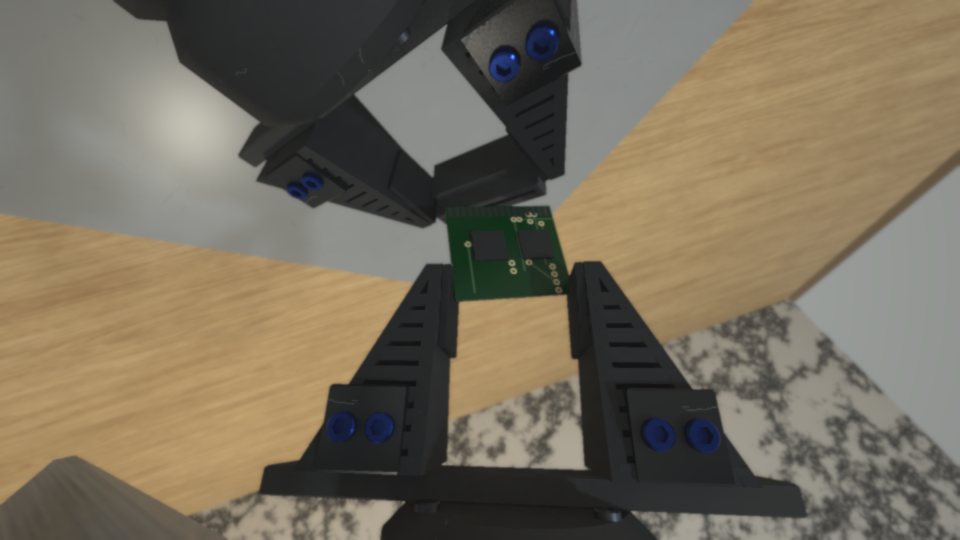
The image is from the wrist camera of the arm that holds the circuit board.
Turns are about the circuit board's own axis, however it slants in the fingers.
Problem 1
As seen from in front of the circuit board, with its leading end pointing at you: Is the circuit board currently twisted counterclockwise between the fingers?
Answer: yes

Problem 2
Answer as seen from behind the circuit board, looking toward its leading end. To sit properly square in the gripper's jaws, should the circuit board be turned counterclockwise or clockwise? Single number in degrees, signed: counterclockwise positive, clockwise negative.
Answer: +14
